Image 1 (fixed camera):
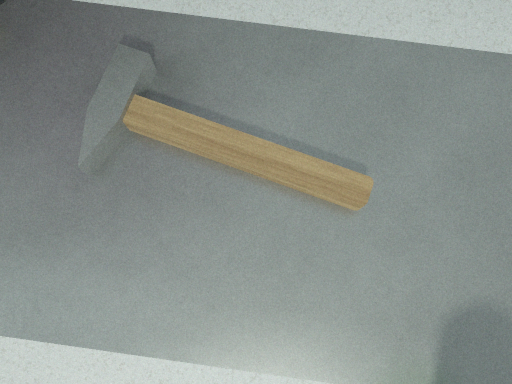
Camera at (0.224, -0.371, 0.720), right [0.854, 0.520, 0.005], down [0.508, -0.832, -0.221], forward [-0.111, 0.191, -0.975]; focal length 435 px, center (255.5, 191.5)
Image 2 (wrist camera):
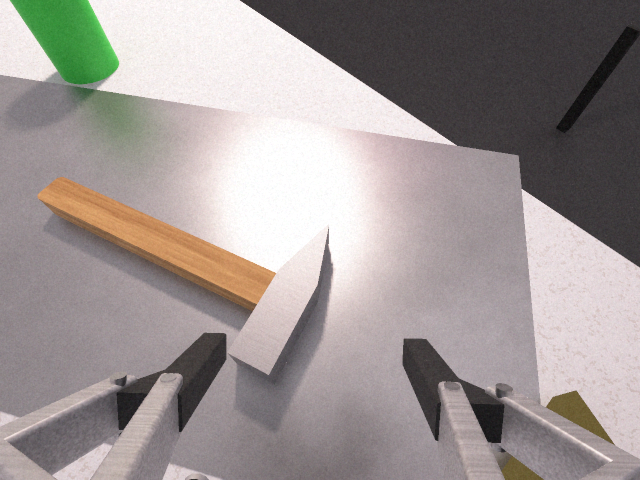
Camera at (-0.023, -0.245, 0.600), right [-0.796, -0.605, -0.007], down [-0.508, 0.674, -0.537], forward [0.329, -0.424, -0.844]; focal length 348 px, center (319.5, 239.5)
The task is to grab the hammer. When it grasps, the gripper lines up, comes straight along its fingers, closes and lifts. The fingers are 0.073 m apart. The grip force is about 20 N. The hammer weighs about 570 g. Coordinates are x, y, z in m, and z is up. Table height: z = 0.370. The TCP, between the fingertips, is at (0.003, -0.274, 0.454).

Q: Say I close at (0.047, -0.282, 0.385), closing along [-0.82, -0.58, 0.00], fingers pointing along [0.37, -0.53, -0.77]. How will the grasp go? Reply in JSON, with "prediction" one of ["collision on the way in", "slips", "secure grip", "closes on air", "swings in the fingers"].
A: {"prediction": "secure grip"}
